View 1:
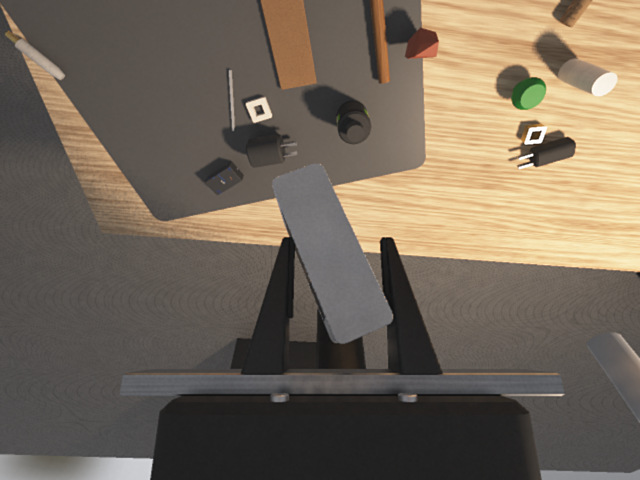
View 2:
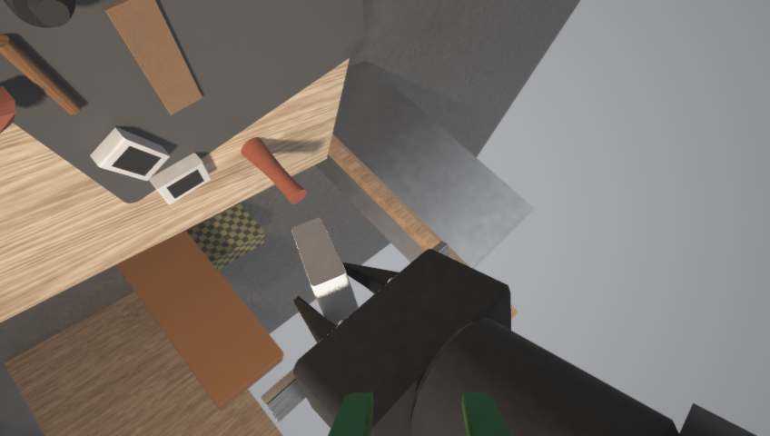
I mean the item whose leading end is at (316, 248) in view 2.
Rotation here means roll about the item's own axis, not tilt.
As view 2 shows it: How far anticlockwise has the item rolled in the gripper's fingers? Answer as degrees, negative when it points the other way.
-23
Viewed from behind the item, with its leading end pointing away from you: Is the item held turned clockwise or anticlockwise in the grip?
Anticlockwise
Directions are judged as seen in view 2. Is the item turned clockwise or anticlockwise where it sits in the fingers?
Clockwise
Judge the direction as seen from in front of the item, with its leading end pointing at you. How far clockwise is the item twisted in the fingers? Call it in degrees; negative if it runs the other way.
+23
